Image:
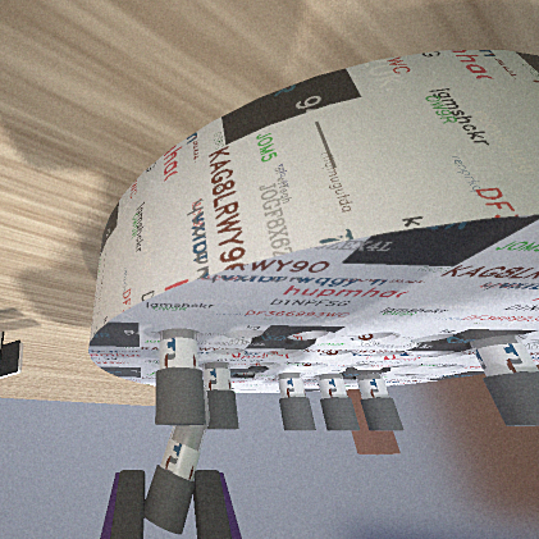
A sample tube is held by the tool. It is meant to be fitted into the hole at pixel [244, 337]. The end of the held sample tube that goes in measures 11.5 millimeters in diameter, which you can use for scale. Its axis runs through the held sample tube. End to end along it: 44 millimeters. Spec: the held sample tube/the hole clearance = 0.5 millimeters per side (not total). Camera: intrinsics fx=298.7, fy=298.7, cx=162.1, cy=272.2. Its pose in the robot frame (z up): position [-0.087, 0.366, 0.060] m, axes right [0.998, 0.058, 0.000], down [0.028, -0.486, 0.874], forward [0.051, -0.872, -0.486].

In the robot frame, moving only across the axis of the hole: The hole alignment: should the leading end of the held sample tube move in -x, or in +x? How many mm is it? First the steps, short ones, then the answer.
Move right ≈ 15.4 mm, along [0.97, 0.25, 0.00]
Move away from the camera ≈ -25.2 mm, along [0.25, -0.97, 0.00]
x: 15.4 × 0.97 + -25.2 × 0.25 = 8.6 mm
Answer: +x, 8.6 mm
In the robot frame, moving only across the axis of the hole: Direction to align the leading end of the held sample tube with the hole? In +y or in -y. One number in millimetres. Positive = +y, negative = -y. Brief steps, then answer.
Move right ≈ 15.4 mm, along [0.97, 0.25, 0.00]
Move away from the camera ≈ -25.2 mm, along [0.25, -0.97, 0.00]
y: 15.4 × 0.25 + -25.2 × -0.97 = 28.3 mm
Answer: 28.3
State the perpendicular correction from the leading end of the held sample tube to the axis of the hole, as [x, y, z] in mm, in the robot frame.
[8.7, 28.2, 0.0]
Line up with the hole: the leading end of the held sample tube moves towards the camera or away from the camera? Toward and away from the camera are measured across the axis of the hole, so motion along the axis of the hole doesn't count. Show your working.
Tip at [202, 384], hole at [244, 337]
Gap along the axis ≈ 10.0 mm
Pushed straight in, it lands at [201, 358]
Its miss has a component of 18.5 px away from the camera
Scale that way ≈ 0.73 px/mm
Offset = 18.5 / 0.73 = 25.3 mm
Answer: Towards
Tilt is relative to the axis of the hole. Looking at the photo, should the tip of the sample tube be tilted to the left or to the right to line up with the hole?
To the left.
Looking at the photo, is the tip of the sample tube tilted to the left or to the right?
To the right.
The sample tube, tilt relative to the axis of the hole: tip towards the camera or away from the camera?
Away
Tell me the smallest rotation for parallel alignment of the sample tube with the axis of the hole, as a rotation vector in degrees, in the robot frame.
[-1, 21, 0]
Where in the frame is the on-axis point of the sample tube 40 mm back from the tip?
[165, 509]
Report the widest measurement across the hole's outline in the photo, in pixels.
41 px
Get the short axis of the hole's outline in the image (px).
11 px
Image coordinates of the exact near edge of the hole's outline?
[245, 331]
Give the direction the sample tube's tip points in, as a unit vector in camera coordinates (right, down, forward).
[0.36, -0.81, 0.46]
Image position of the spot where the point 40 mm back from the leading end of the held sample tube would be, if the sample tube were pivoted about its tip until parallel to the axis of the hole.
[211, 519]
